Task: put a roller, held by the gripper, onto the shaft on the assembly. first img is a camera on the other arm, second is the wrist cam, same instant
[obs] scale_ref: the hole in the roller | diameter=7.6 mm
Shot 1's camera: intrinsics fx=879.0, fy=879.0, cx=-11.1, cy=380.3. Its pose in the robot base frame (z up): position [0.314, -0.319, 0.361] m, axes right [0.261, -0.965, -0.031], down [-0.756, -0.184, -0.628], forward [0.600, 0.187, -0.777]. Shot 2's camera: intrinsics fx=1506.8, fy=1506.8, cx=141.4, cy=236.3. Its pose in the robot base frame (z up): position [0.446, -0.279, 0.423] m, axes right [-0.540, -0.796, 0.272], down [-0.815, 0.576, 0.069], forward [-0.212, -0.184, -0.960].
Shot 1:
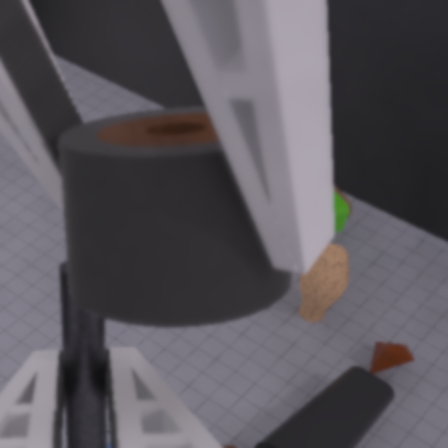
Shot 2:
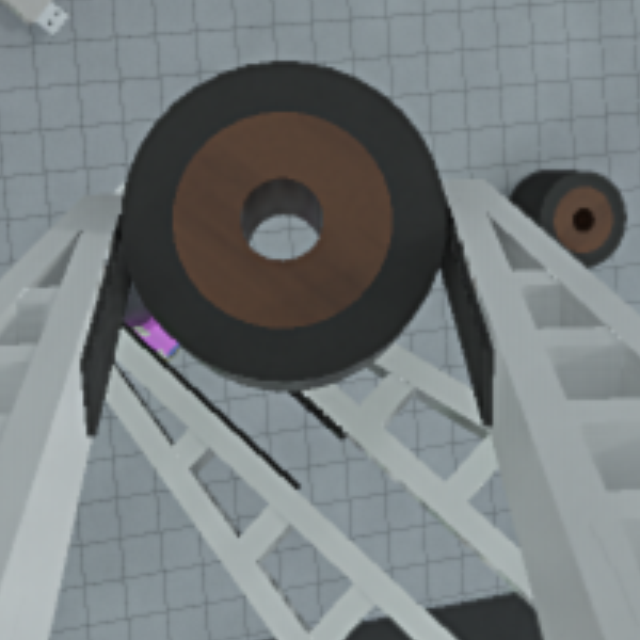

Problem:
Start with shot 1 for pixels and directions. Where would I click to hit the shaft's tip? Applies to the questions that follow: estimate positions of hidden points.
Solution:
[81, 266]
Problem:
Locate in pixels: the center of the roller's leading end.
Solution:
[177, 286]
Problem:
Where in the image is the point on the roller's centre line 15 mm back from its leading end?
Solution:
[176, 178]
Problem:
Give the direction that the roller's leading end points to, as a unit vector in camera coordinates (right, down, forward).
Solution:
[0.10, 0.89, 0.44]
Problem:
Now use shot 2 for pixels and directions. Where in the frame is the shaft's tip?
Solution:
[93, 244]
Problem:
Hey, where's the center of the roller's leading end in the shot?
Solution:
[284, 250]
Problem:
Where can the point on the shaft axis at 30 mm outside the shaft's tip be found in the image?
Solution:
[60, 195]
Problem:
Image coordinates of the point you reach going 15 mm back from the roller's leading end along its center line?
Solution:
[282, 229]
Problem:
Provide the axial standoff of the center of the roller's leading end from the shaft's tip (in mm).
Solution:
2.3
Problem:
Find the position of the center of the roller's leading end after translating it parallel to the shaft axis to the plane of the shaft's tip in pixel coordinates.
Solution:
[284, 253]
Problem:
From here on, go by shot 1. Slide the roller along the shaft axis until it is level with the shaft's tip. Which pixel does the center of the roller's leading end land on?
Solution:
[176, 302]
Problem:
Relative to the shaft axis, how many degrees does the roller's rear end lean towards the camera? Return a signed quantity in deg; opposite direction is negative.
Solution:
-1
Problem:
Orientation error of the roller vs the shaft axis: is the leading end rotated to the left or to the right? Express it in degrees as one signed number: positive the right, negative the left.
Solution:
+2
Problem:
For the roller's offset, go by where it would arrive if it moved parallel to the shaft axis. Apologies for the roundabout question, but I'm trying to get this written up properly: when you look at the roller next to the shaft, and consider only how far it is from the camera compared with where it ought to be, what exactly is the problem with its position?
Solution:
It's too close to the camera
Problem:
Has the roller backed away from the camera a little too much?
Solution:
No
